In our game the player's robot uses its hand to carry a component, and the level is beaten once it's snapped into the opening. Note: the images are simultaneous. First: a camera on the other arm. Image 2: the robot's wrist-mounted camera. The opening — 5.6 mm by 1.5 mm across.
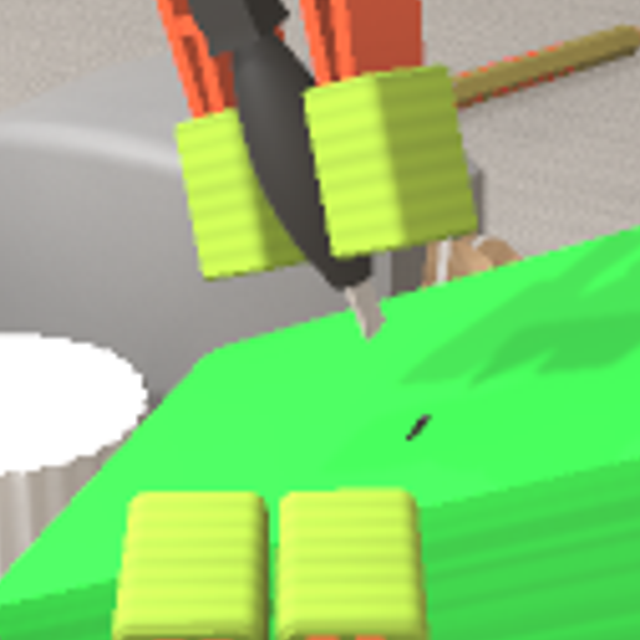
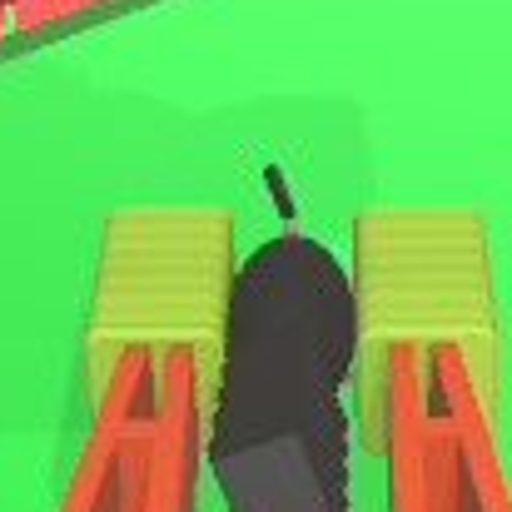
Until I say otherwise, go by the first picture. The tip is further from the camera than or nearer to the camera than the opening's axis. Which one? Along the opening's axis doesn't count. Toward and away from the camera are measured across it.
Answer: further
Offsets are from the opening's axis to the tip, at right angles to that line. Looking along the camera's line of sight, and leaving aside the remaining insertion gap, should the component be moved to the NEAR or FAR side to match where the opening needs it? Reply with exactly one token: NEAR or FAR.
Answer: NEAR
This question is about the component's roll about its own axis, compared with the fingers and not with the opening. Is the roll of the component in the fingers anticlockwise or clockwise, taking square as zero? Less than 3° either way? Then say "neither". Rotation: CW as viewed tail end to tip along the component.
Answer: anticlockwise
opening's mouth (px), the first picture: (419, 426)
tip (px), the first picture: (376, 330)
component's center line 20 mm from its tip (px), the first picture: (302, 156)
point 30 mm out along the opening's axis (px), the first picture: (307, 167)
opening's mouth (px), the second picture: (279, 193)
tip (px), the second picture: (298, 244)
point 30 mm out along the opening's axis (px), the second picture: (267, 298)
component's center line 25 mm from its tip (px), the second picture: (290, 345)
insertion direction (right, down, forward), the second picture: [0.01, -0.20, 0.98]
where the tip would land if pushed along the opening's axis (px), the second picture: (301, 210)
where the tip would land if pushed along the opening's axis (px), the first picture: (414, 420)
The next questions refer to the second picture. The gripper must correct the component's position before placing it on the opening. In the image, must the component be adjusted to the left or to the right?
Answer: To the left
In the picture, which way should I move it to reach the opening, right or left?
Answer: left
